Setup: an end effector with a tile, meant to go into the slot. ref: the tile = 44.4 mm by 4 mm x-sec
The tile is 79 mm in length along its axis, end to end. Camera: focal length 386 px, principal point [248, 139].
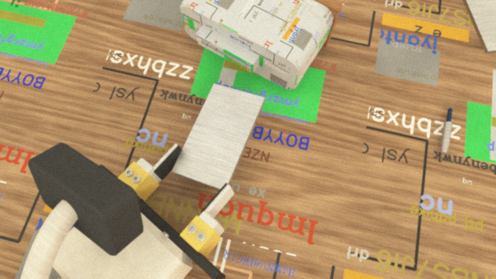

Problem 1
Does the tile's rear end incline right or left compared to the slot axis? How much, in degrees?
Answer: right, 9 deg
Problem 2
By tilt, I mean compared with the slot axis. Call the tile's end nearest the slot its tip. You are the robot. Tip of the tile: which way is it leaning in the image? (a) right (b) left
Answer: b
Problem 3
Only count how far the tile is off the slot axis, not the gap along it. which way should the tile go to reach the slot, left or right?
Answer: left
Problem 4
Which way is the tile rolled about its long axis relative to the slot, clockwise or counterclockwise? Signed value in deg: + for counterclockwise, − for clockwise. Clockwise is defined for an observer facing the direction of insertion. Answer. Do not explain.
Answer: 11
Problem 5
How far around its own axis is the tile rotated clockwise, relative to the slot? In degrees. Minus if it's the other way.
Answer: -11
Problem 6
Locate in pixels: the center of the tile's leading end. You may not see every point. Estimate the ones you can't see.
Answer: [239, 91]
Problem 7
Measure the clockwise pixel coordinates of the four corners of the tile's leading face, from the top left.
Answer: [214, 83], [264, 97], [265, 99], [215, 85]
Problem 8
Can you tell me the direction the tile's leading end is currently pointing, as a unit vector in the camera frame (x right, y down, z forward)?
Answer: [0.37, -0.87, 0.31]
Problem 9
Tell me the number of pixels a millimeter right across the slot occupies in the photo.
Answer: 1.2
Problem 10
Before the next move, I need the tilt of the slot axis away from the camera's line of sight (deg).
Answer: 65 deg
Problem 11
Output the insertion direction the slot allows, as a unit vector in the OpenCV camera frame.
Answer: [0.52, -0.81, 0.29]
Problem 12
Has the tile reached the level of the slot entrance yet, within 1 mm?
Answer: no
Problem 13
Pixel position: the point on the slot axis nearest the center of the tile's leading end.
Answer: [209, 74]
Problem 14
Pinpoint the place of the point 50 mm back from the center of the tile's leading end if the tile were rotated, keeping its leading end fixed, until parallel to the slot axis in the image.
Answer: [204, 142]
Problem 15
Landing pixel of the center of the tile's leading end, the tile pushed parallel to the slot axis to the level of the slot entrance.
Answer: [253, 70]
